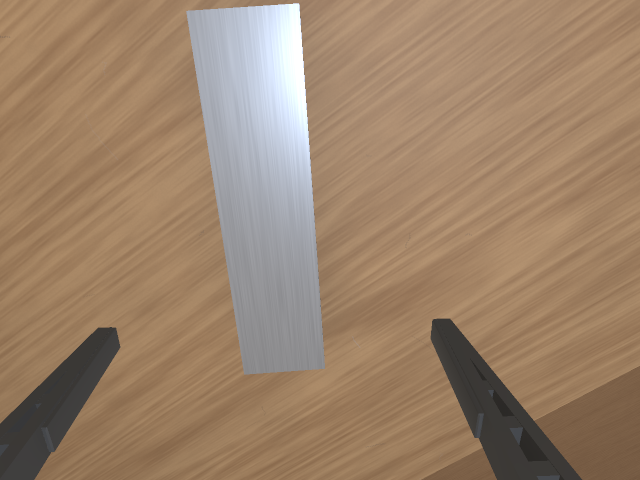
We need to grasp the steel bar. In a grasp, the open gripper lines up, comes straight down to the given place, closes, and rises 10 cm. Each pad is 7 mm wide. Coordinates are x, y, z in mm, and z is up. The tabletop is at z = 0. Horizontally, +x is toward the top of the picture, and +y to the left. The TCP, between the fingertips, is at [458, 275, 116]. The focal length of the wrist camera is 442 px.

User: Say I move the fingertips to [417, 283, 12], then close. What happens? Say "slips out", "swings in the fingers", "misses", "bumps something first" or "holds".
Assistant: swings in the fingers

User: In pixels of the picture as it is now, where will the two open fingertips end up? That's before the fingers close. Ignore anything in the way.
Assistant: [189, 288] and [358, 284]

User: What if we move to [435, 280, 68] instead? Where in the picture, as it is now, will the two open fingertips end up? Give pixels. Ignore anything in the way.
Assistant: [160, 314] and [383, 308]

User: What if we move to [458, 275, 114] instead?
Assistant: [120, 333] and [429, 325]

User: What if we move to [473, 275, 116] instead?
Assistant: [109, 292] and [436, 284]

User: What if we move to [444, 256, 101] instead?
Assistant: [196, 344] and [469, 337]

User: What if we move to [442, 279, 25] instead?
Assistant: [185, 255] and [370, 251]

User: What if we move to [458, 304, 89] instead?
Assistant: [63, 293] and [328, 286]

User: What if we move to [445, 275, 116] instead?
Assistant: [126, 373] and [427, 364]

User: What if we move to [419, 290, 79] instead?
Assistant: [131, 364] and [359, 358]
